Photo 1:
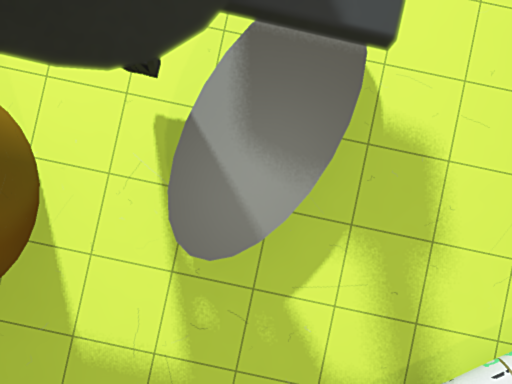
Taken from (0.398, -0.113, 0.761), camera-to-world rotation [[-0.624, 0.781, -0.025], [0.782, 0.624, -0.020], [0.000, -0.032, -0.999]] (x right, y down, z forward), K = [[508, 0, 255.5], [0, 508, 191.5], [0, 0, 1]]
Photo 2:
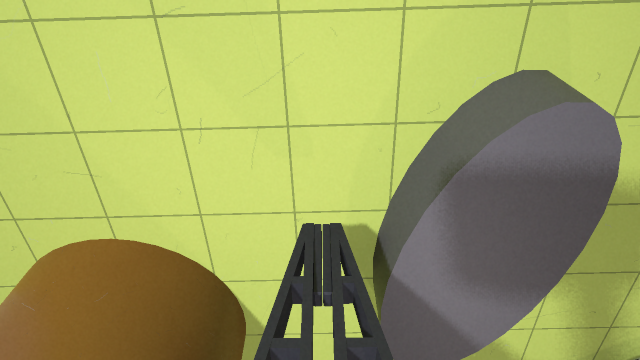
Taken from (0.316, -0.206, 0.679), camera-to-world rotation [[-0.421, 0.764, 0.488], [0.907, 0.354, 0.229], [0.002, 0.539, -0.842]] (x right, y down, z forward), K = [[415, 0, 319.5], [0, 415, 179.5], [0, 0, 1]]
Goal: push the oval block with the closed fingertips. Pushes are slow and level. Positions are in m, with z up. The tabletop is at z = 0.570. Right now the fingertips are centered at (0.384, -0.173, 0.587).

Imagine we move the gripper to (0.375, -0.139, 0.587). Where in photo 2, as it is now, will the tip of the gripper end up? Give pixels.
(440, 246)

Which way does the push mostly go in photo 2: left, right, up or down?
right

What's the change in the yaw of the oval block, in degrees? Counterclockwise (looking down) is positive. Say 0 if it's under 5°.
0

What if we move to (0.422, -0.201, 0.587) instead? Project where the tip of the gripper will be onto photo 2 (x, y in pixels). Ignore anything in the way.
(190, 284)
